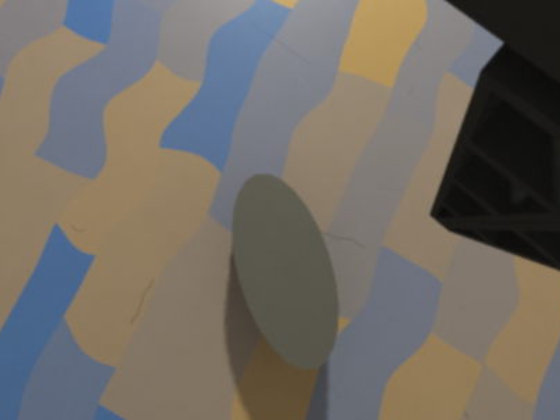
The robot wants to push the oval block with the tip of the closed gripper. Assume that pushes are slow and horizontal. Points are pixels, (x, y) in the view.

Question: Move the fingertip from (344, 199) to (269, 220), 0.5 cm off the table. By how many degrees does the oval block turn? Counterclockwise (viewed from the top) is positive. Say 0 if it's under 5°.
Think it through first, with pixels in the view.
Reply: In the view, it goes mostly left.
The center of mass is at (281, 265).
The push's line passes above the center of mass.
Pushing left, above the center of mass, turns it counterclockwise.
Answer: 33
